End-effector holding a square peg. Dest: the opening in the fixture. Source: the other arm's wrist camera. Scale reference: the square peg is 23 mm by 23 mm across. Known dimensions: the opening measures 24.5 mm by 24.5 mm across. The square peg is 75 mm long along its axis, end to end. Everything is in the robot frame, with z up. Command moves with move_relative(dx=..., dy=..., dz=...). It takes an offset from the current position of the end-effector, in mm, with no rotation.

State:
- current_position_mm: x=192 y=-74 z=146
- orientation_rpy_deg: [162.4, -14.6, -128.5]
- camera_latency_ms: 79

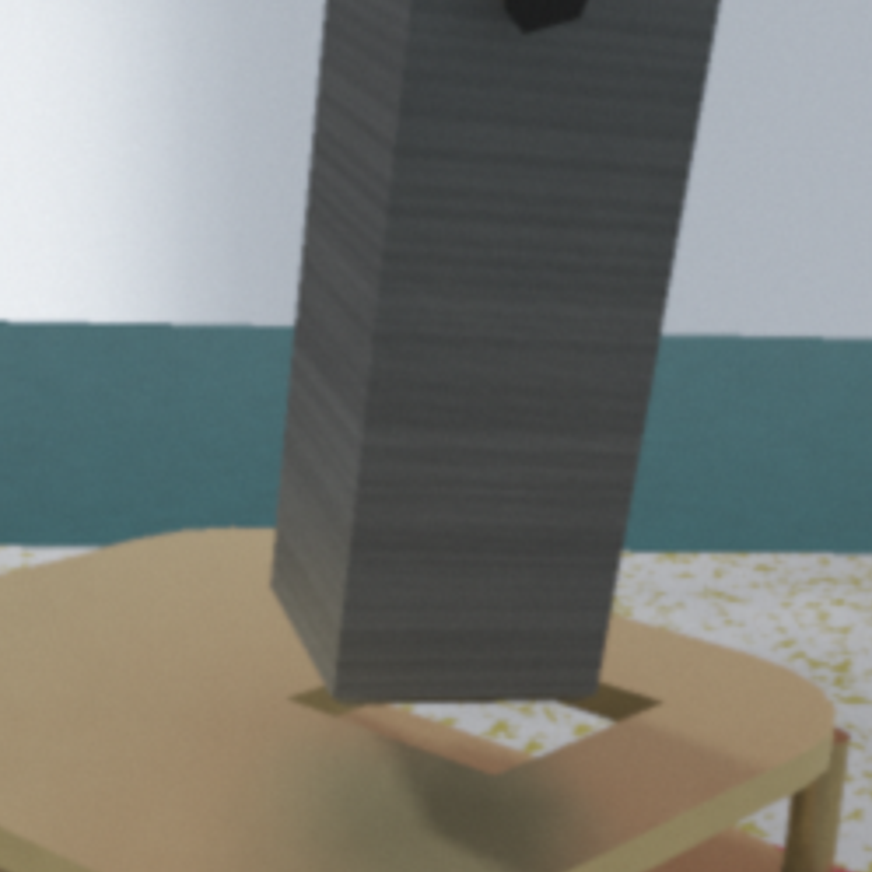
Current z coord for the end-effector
146 mm
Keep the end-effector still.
move_relative(dx=0, dy=0, dz=0)
